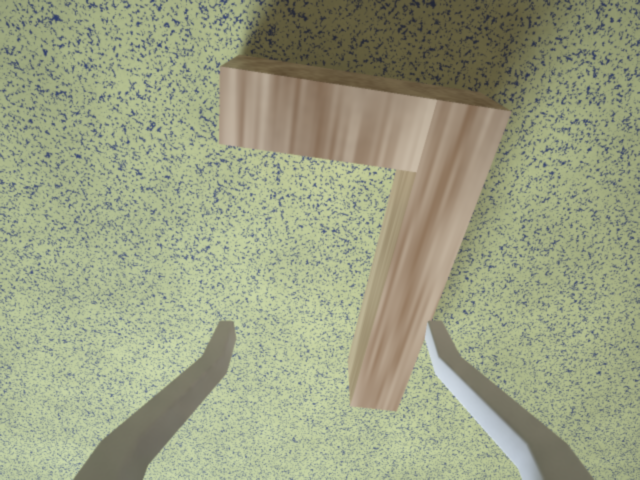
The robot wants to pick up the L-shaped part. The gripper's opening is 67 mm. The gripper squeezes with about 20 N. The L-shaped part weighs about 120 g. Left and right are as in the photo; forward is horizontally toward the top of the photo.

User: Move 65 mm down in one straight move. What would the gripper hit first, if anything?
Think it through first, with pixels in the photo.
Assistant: Path of the gripper's tip: (330, 330) to (329, 236)
Height above the table: 69 mm to 4 mm
After 37 mm, a finger hits the L-shaped part at (416, 278).
Answer: The L-shaped part

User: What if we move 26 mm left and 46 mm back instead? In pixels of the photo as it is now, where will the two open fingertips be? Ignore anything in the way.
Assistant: (183, 412) and (345, 412)

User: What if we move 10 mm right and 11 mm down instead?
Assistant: (268, 310) and (448, 309)

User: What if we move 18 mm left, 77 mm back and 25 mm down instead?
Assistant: (225, 407) and (358, 408)

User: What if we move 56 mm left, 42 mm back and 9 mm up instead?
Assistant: (100, 423) and (270, 424)
